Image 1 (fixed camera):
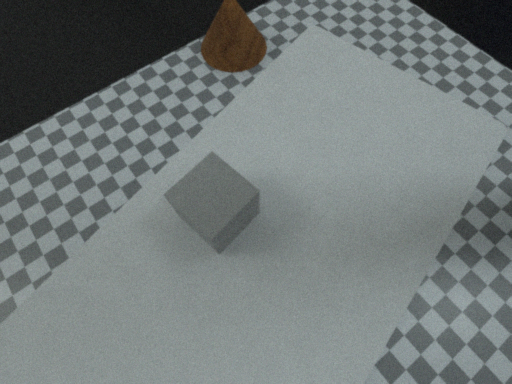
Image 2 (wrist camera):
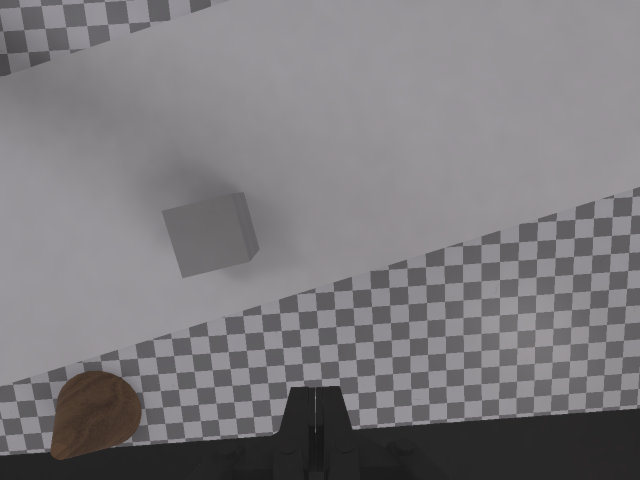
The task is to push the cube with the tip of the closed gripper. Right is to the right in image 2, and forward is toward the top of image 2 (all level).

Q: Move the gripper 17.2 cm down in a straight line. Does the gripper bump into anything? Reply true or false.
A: false
